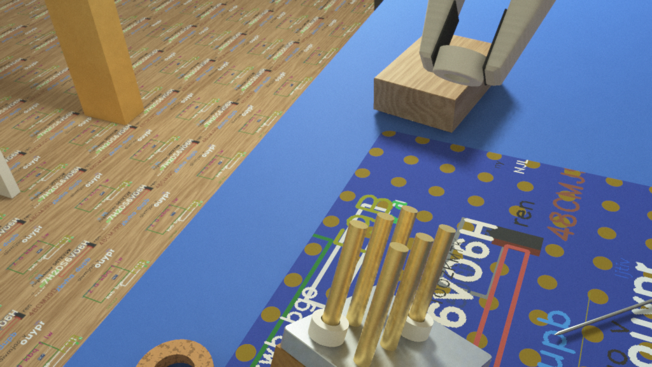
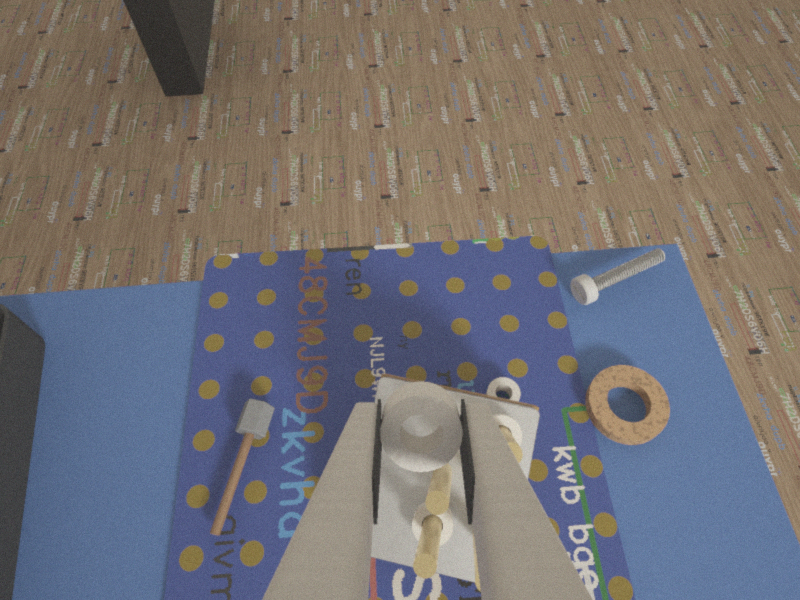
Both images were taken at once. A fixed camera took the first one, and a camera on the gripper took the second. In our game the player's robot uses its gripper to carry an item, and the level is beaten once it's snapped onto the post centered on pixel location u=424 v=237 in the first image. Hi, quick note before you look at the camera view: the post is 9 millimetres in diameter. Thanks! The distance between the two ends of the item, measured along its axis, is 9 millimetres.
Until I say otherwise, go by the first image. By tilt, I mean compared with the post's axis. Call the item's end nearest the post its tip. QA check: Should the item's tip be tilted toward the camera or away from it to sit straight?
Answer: The tip should be tilted 19° away from the camera.

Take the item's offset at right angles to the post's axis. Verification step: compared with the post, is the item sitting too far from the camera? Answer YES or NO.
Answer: NO

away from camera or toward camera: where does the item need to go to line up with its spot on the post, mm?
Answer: away from camera, 39 mm
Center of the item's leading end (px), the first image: (456, 78)
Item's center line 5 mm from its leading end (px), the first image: (460, 65)
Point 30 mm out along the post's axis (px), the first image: (443, 180)
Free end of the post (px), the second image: (437, 502)
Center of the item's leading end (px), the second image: (420, 417)
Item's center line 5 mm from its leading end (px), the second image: (421, 426)
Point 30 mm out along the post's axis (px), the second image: (433, 524)
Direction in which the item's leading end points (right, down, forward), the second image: [0.00, -0.21, 0.98]
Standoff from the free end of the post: 81 mm
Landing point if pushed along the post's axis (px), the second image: (435, 397)
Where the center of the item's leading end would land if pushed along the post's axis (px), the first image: (396, 262)

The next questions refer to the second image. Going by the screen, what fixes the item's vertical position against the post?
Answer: Bring it lower

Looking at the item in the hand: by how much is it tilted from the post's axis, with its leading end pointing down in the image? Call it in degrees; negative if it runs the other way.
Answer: -18

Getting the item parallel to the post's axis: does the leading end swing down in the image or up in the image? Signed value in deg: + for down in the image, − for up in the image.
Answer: 18
